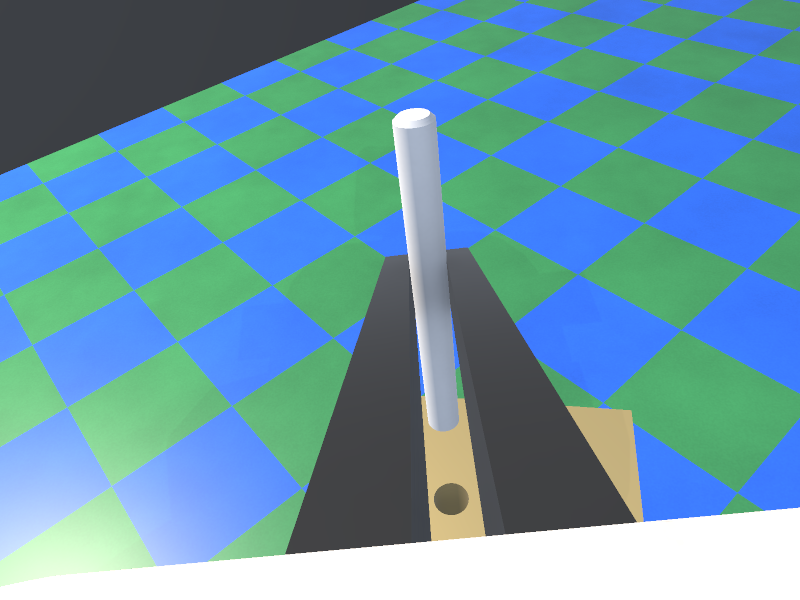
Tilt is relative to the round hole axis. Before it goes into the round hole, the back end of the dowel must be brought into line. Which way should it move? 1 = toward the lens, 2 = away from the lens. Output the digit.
1
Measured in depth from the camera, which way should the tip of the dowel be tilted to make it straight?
Away from the camera
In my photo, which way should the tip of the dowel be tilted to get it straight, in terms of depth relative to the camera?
Away from the camera
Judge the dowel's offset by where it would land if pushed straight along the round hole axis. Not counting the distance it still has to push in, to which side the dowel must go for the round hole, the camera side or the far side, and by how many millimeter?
To the camera side, 6.0 mm.
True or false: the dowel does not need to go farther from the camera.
True
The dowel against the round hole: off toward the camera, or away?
away
